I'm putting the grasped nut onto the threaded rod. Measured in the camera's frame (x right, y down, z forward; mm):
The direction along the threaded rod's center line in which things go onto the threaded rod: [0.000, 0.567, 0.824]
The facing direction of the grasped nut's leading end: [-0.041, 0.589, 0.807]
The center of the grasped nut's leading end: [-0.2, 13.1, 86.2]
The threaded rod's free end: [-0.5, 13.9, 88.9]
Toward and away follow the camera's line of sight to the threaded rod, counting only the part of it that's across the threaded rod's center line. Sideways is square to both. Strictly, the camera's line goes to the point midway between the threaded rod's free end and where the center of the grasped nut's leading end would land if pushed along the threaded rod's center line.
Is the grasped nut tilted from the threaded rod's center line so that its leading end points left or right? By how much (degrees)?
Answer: Left, 2 degrees
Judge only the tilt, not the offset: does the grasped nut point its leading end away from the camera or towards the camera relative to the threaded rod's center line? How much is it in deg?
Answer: Towards, 2 degrees
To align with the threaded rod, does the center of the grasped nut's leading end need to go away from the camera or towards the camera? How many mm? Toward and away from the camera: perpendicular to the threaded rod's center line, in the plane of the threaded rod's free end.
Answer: Away, 0.8 mm
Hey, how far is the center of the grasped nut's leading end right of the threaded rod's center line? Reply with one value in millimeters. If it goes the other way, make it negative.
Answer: 0.3
